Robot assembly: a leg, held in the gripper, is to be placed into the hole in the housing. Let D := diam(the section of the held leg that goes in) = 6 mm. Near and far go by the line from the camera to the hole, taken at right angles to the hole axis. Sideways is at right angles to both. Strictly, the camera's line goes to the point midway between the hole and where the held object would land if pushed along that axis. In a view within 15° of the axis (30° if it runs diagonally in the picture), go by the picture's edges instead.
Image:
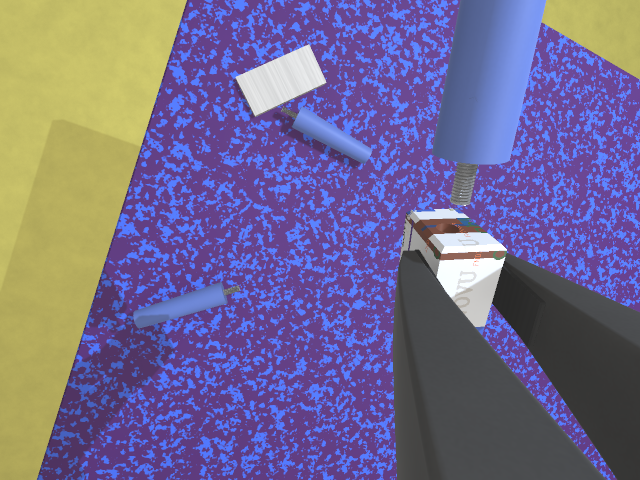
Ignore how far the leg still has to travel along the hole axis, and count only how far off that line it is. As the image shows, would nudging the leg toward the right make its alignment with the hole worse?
Yes
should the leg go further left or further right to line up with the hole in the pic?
further left
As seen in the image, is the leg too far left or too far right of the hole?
Too far right
